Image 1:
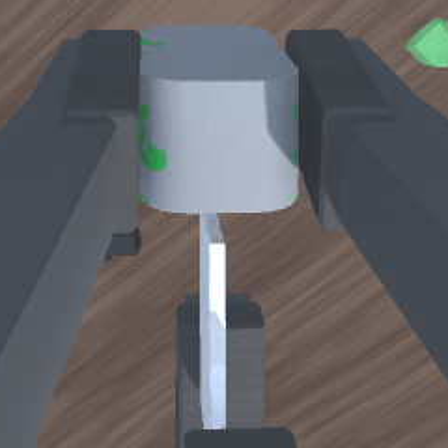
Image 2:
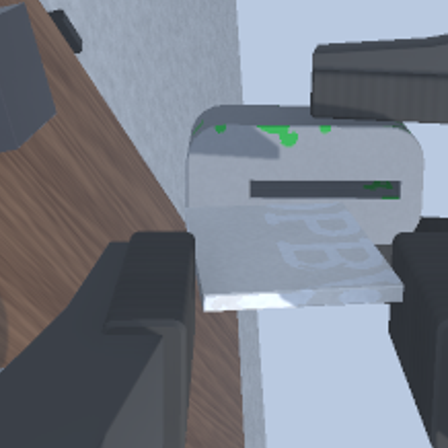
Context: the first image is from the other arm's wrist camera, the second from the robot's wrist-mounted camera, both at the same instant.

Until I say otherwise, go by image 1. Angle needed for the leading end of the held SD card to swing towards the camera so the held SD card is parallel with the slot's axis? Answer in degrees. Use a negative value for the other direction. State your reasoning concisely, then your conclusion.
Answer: Leading end at (211, 218)
20 mm back along its center line: (211, 356)
If it were straight, that would be at (210, 348)
The difference has a component of 8.4 px nearer to the camera
At about 3.74 px/mm, that's 8.4 / 3.74 = 2.2 mm
Its rear end leans asin(2.2 / 20) = 6° that way, so its leading end points further from the camera
So: 6
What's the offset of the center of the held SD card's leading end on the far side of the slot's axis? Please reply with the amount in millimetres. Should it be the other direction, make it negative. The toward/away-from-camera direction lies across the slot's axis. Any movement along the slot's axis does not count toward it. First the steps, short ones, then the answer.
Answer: Image 1: leading end at (211, 218), slot at (216, 167)
Image 2: leading end at (264, 211), slot at (324, 189)
Let g be the gap along the axis, d the offset away from image 1's camera, and s the offset to the right in image 1
s ≈ -0.8 mm
In image 1 it looks 7.3 mm out along the axis: 0.95 g - 0.32 d = 7.3
In image 2 it looks -9.7 mm across the axis (right is positive): -0.96 d - 0.27 s = -9.7
Solving: g = 11.2 mm, d = 10.3 mm
So: 10.3
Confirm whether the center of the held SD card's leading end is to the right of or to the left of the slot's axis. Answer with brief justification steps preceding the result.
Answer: Leading end at (211, 218), slot at (216, 167)
Gap along the axis ≈ 11.3 mm
Pushed straight in, it lands at (211, 144)
Its miss has a component of 5.4 px to the left
Scale that way ≈ 6.85 px/mm
Offset = 5.4 / 6.85 = 0.8 mm
So: left
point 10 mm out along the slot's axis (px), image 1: (216, 238)
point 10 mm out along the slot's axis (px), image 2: (331, 208)
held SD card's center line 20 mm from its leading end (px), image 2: (287, 260)
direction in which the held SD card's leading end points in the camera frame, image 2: [-0.17, -0.18, 0.97]
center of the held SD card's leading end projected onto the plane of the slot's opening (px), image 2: (262, 189)
